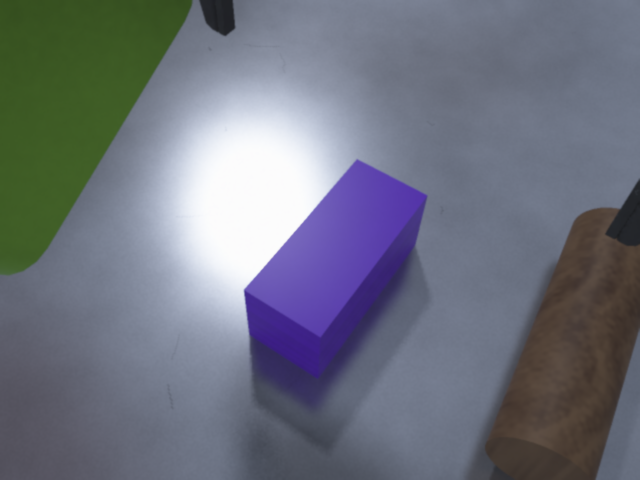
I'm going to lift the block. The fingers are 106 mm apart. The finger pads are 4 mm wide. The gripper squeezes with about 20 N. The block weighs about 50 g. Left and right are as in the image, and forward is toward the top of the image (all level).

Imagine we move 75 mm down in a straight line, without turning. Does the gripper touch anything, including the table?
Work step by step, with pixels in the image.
Path of the gripper's tip: (400, 121) to (372, 283)
Height above the table: 93 mm to 18 mm
After 66 mm, a finger hits the rod at (543, 367).
Answer: Yes.
